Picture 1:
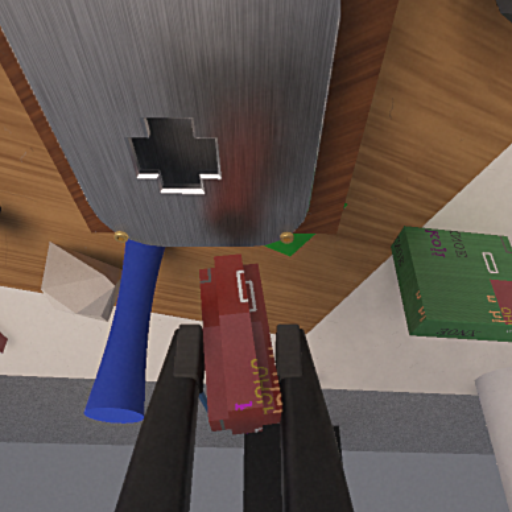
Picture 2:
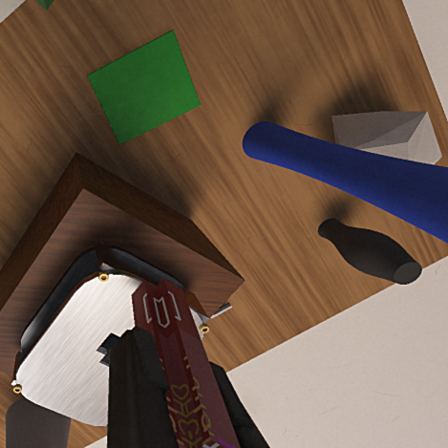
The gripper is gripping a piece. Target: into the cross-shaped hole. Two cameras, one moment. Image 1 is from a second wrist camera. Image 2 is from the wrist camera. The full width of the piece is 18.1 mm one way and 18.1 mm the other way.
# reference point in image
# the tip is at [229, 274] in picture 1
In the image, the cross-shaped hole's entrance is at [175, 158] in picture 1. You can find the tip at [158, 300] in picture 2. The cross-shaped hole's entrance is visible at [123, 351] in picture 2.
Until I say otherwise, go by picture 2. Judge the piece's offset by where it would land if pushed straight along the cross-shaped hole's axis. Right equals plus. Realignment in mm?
-19.0 mm
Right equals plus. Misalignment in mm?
19.0 mm
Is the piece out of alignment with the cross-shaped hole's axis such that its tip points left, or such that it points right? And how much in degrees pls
Right, 8°
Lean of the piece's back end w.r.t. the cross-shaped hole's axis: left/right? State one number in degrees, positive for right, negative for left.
-8
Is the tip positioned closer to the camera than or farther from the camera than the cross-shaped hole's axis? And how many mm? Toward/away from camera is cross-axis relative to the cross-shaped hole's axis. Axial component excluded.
Closer, 32.1 mm
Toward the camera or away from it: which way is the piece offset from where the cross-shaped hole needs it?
Toward
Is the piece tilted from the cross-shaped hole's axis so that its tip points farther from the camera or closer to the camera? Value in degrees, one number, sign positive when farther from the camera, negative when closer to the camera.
3
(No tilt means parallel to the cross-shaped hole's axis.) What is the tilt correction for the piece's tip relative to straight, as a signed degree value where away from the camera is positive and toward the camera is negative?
-3°
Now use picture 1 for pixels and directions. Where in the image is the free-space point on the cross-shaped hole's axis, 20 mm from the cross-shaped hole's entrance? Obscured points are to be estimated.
[165, 219]
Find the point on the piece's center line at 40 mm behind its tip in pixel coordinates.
[243, 393]
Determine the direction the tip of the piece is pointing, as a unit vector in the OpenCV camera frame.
[-0.13, -0.83, 0.54]
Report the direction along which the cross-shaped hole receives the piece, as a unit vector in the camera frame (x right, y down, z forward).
[0.00, -0.87, 0.49]
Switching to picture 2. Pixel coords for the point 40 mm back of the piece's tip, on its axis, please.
[188, 428]
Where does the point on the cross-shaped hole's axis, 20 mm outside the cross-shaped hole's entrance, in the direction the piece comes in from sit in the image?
[135, 401]
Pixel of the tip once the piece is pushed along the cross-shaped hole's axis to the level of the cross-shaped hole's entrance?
[150, 282]
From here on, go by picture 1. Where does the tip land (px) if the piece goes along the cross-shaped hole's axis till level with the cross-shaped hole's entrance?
[230, 250]
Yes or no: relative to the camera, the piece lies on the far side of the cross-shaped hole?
Yes
